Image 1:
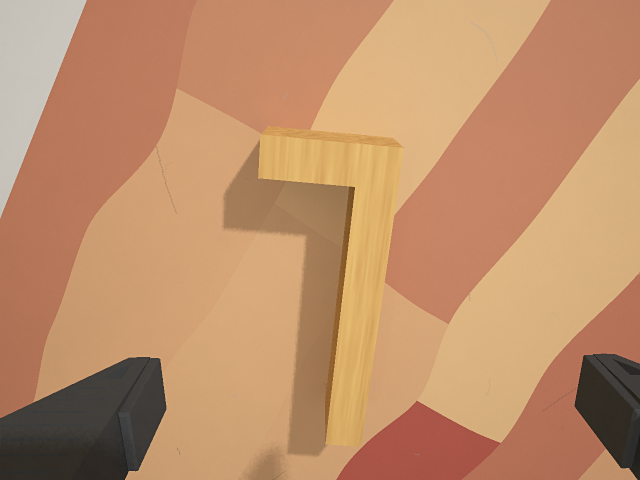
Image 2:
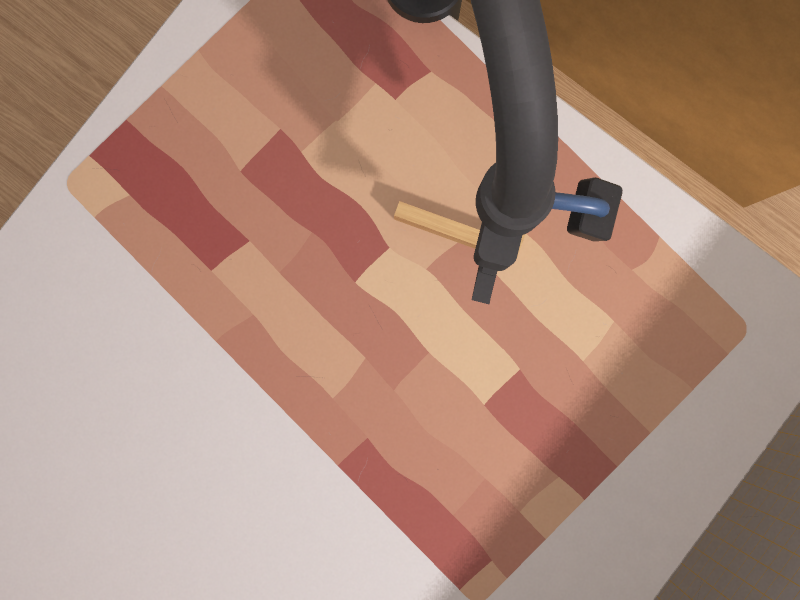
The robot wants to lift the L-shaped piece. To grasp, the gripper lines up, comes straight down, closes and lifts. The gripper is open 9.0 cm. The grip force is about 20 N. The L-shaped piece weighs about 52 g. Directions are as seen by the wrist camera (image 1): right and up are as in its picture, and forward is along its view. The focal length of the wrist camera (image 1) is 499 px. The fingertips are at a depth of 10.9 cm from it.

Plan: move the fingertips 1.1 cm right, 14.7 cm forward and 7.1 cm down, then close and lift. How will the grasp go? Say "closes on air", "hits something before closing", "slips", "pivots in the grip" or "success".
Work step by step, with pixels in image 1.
Open fingertips: (275, 439) and (451, 438)
Their height above the table: 0.8 cm
Way in: clear.
Between the pads: nothing. They close 0.8 cm to the side of it.
Answer: closes on air
